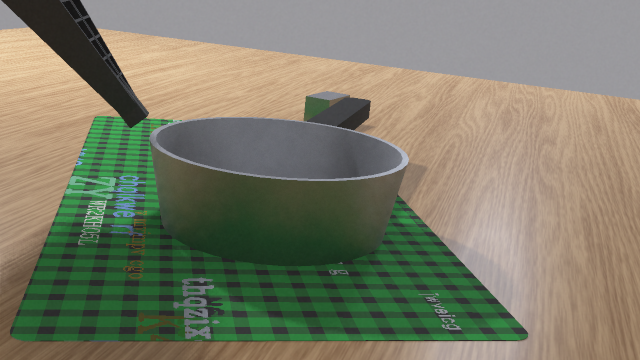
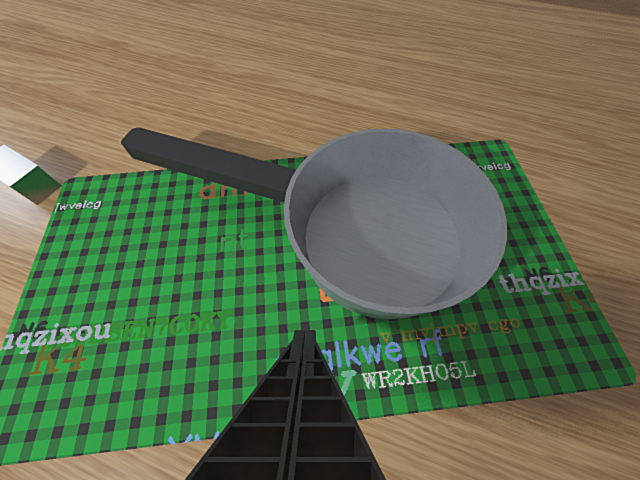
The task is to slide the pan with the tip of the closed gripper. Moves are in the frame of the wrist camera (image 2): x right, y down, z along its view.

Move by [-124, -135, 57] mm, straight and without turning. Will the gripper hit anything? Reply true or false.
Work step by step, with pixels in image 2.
Path of the gripper's tip: [305, 340] to [141, 132]
Height above the table: 43 mm to 58 mm
Nothing is in the way.
Answer: false

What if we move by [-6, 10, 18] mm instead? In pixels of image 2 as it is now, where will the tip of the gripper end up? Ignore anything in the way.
[296, 347]
